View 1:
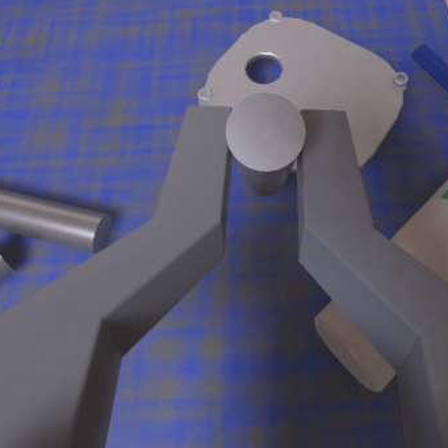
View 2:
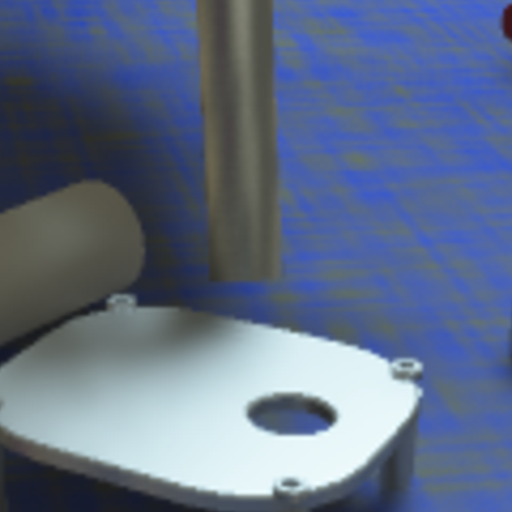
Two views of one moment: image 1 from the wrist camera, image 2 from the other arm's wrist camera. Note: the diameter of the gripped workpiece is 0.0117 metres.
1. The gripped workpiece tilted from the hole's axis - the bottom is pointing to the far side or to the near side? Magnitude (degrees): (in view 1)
19° to the far side
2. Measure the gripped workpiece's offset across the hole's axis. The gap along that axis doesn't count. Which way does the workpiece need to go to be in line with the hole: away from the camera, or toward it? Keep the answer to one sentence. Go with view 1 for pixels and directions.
It needs to go away from the camera.
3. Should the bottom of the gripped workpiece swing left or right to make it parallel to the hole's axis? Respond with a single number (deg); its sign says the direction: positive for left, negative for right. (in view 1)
-1
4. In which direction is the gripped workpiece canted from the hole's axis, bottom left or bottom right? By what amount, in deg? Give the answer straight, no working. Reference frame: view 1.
1° left
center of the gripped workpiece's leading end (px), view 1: (264, 175)
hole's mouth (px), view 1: (264, 67)
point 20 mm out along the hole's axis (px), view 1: (261, 28)
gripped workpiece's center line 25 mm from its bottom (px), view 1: (264, 165)
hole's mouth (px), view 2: (291, 413)
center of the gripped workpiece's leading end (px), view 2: (246, 278)
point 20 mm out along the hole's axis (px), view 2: (299, 282)
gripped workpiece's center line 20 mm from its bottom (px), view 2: (240, 151)
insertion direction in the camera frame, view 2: [0.04, 0.87, 0.50]
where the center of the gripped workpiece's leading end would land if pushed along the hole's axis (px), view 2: (245, 298)
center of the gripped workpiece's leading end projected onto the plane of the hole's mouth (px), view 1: (264, 180)
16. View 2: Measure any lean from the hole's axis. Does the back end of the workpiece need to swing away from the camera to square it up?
No
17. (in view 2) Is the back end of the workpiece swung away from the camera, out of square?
Yes
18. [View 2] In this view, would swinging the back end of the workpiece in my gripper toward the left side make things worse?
Yes
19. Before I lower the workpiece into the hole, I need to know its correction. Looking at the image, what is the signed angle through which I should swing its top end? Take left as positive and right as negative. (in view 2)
-5°
